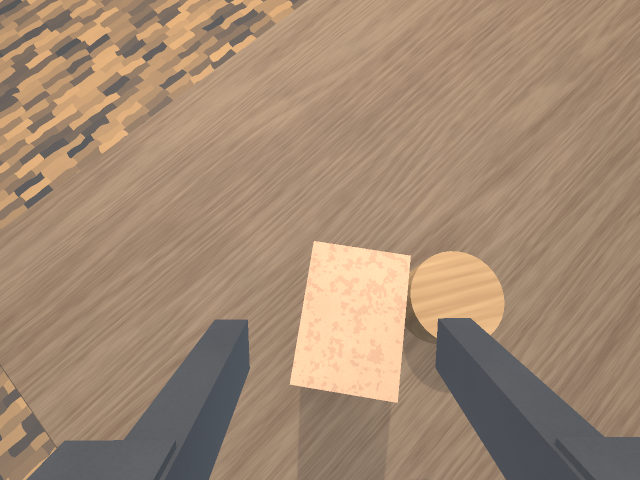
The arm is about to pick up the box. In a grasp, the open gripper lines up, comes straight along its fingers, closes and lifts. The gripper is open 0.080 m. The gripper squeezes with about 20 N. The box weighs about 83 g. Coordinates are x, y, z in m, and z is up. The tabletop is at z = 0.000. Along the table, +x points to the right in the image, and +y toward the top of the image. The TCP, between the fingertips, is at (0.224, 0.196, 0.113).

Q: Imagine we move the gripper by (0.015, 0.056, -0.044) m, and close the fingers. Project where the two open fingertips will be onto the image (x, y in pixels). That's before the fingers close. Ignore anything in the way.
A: (294, 244) and (429, 244)

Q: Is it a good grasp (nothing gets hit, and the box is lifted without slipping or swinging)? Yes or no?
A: Yes
